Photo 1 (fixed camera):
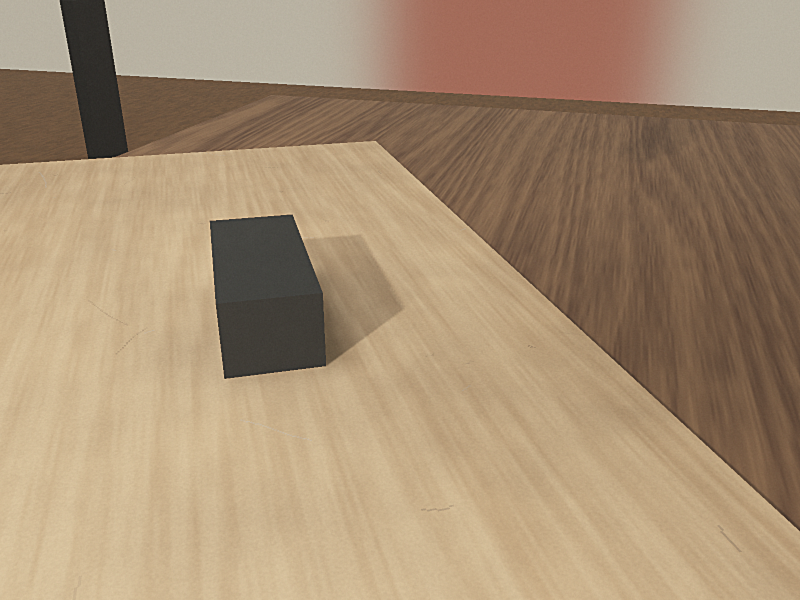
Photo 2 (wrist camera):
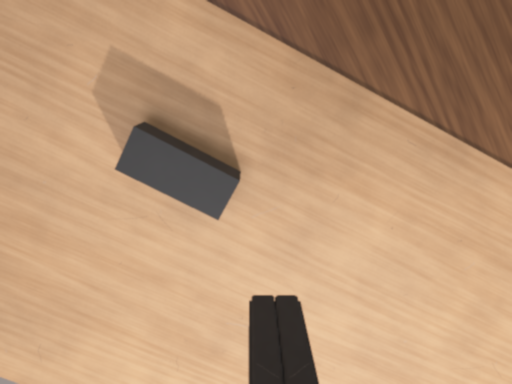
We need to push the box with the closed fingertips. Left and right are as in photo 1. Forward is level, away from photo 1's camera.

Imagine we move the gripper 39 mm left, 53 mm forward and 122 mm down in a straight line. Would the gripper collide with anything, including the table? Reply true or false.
true
